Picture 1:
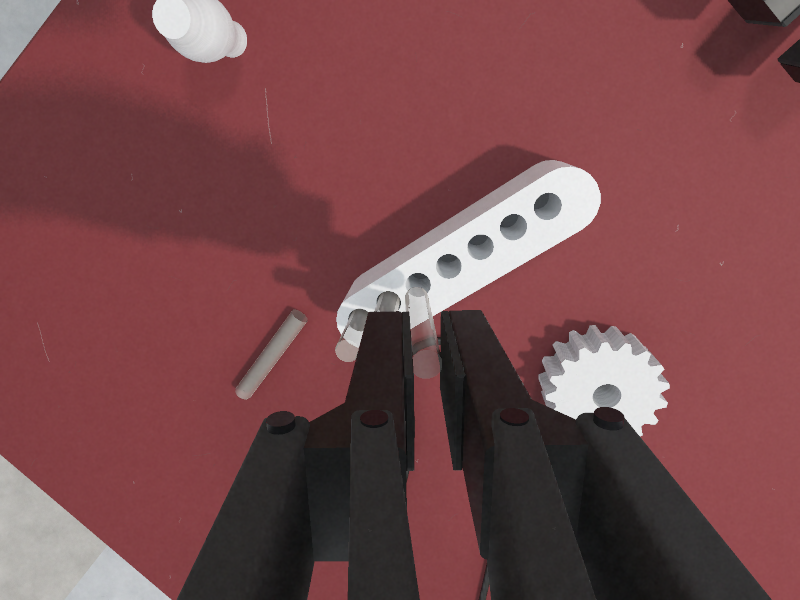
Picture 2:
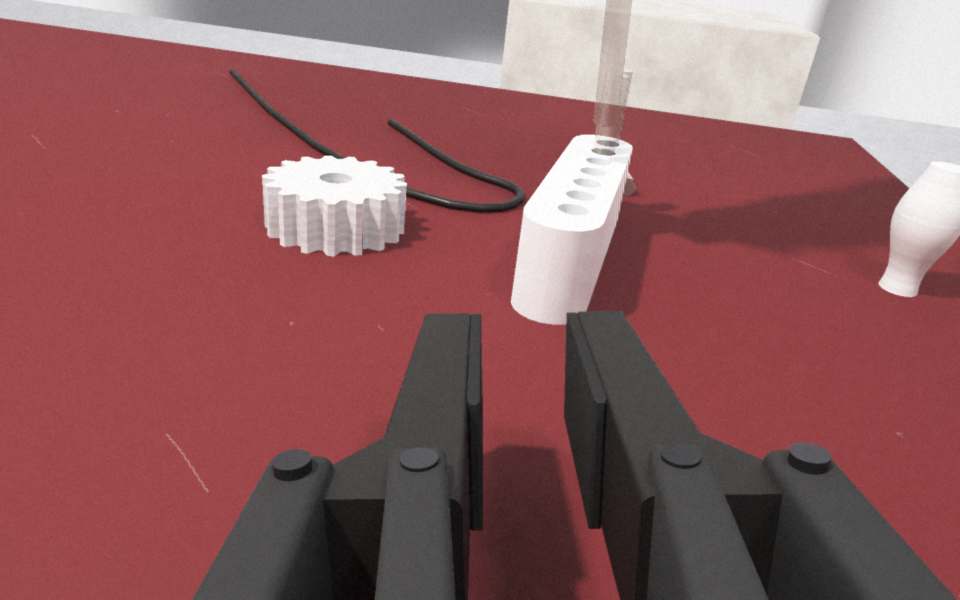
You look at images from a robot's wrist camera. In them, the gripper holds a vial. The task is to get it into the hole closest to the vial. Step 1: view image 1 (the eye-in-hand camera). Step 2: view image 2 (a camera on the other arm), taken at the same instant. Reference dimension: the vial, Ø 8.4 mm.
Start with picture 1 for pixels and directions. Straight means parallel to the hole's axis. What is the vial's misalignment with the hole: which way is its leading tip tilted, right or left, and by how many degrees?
Left, 6 degrees
